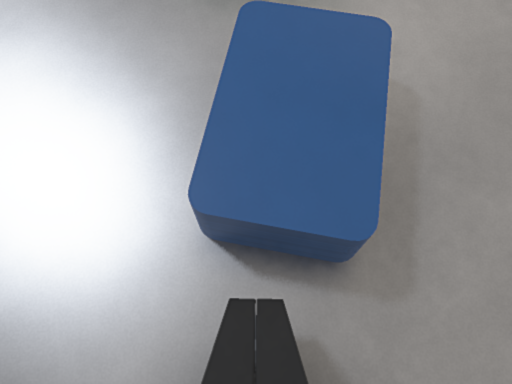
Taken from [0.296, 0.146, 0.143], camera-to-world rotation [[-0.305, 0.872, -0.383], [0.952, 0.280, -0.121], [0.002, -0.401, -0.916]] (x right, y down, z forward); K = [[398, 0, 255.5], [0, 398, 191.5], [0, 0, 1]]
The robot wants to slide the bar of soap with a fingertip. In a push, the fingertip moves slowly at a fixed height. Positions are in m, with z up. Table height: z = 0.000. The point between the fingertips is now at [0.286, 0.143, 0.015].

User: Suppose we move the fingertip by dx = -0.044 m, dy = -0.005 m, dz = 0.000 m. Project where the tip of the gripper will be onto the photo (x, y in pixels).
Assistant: [281, 200]

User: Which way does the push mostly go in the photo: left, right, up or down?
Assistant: up

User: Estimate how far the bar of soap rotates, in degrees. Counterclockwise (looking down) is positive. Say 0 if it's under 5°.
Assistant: 0

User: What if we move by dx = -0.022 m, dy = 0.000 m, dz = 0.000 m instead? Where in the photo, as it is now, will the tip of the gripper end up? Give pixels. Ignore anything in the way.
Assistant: [276, 262]
